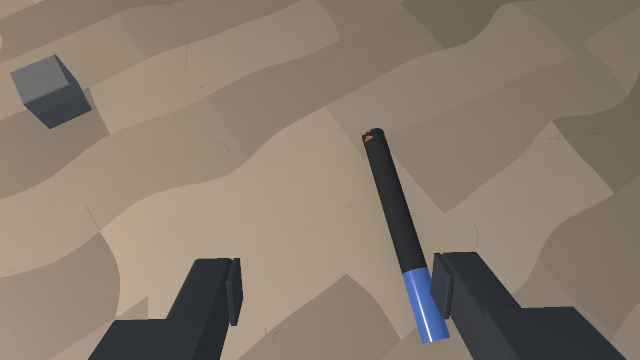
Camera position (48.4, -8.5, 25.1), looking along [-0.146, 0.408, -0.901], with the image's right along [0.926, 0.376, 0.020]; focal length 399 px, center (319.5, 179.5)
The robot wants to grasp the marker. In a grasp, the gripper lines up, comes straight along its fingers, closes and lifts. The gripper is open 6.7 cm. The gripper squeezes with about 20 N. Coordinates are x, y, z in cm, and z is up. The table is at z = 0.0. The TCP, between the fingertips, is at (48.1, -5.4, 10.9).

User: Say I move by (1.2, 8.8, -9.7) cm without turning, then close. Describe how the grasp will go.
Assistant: It's held firmly, and lifts cleanly.

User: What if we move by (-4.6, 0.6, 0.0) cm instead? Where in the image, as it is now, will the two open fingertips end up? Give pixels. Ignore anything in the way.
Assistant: (139, 215) and (319, 211)

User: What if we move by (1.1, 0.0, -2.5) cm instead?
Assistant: (276, 302) and (441, 297)

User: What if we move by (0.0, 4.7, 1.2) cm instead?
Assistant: (294, 153) and (473, 150)

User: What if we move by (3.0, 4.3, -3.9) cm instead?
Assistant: (353, 233) and (493, 230)

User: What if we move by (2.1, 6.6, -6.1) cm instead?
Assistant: (348, 203) and (469, 200)

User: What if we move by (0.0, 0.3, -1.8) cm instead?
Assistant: (253, 281) and (422, 277)
